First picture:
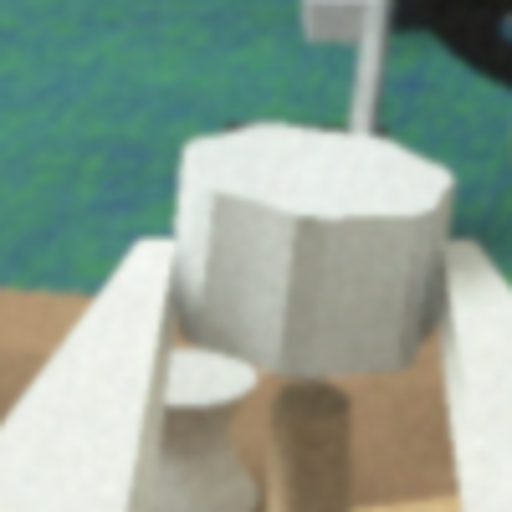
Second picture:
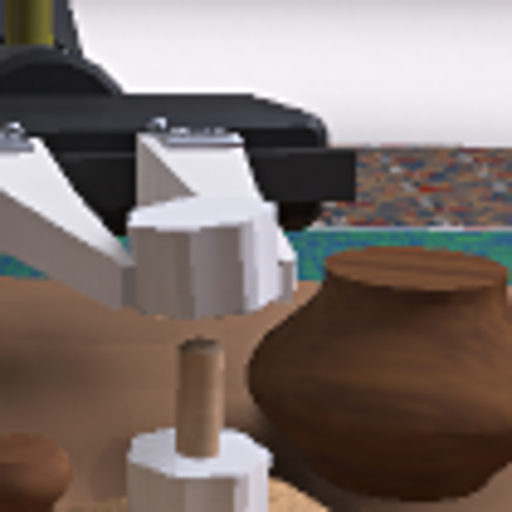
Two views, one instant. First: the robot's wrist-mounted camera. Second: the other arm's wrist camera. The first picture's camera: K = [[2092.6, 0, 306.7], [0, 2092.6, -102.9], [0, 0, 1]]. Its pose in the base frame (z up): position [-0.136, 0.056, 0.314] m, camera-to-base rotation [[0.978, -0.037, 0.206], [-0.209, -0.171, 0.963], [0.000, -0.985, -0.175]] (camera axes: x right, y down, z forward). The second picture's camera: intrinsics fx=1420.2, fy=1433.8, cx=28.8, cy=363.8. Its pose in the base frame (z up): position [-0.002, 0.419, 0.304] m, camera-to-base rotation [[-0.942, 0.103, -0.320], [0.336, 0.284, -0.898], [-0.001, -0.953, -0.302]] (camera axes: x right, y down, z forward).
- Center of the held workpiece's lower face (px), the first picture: [300, 324]
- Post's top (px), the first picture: [310, 392]
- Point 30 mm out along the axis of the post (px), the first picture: [310, 59]
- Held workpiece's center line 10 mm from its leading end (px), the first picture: [313, 214]
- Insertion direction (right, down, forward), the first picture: [0.00, 0.98, 0.18]
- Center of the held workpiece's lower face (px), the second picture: [206, 299]
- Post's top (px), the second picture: [201, 343]
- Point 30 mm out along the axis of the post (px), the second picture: [208, 152]
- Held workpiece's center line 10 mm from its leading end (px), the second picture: [201, 237]
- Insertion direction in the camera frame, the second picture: [0.00, 0.95, 0.30]
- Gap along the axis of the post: 6.7 mm
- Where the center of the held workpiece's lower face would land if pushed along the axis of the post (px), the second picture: [204, 341]
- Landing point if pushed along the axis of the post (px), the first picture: [300, 397]
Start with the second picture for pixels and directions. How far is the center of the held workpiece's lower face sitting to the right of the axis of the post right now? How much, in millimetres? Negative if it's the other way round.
0.6
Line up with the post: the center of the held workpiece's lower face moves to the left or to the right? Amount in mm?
Left, 0.6 mm
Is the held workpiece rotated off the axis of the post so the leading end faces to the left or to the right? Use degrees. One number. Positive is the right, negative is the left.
6
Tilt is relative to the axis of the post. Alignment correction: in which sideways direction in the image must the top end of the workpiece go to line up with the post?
Right
